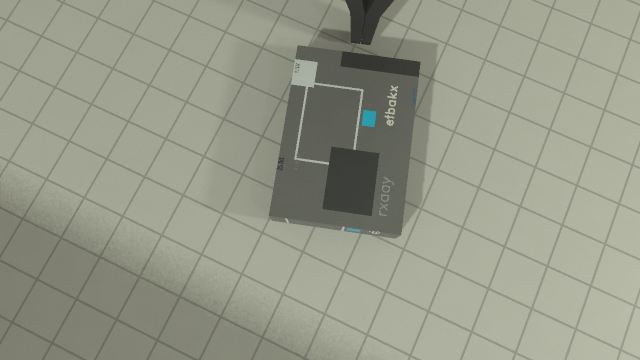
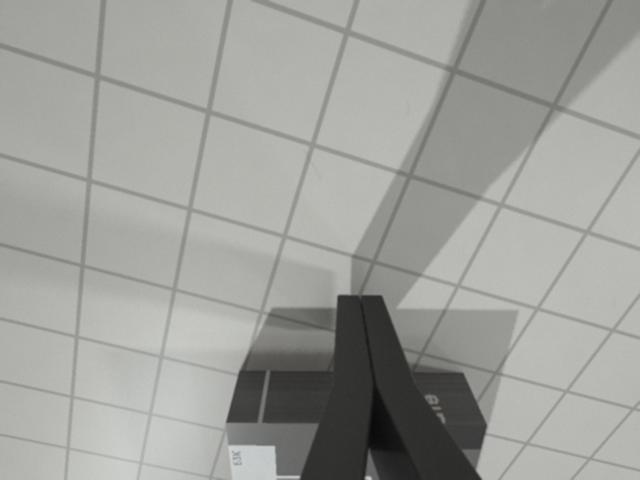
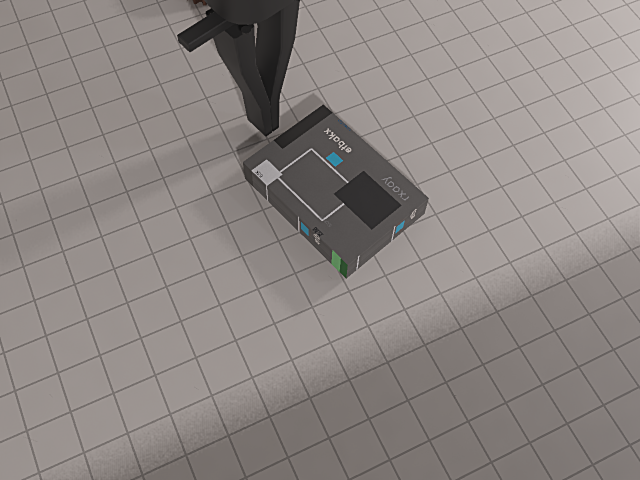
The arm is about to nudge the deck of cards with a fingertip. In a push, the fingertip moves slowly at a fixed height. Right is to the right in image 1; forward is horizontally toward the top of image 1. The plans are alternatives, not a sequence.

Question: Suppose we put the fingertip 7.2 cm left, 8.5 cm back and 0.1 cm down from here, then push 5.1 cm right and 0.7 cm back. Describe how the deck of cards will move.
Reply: It slides, and turns counterclockwise by about 25° (seen from above).

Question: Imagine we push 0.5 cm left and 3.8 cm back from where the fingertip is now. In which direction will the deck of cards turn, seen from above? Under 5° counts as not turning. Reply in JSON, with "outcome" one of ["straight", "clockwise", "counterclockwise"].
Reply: {"outcome": "straight"}

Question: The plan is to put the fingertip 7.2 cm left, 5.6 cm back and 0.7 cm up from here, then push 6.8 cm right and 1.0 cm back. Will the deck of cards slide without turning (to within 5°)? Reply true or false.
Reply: true

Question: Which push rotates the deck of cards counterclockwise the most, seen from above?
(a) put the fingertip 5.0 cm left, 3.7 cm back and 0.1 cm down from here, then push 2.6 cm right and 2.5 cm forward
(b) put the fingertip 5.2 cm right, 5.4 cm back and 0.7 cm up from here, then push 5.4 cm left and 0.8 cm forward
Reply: (b)

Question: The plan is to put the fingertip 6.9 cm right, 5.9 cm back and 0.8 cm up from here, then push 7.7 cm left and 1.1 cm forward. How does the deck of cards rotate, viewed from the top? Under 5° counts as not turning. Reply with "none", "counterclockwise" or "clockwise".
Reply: counterclockwise

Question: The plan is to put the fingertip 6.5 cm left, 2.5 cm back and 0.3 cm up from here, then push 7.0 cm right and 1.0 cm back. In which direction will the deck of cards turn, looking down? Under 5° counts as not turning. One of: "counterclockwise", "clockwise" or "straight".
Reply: clockwise

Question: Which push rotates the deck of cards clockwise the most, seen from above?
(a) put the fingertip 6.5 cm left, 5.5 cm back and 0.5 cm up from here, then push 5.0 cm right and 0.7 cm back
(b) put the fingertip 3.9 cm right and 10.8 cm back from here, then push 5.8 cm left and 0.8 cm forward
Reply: (b)

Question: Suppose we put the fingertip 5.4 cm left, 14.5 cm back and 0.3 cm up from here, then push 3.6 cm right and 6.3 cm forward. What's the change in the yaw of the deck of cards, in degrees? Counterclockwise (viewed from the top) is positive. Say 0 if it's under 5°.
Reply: 0

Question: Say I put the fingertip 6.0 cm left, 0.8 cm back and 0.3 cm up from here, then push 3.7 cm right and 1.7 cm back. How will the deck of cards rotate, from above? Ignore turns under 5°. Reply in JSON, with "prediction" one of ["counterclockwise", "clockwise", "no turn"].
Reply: {"prediction": "clockwise"}

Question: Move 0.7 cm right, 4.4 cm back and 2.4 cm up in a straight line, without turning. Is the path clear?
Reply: No

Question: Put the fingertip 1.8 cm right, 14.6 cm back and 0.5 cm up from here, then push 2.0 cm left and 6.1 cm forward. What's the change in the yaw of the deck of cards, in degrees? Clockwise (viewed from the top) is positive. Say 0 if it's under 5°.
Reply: 0

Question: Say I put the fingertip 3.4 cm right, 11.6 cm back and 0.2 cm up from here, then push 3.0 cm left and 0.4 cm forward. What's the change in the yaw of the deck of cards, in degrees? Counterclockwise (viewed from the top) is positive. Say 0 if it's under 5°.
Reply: -14

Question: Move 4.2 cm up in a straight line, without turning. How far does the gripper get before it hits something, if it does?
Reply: All the way
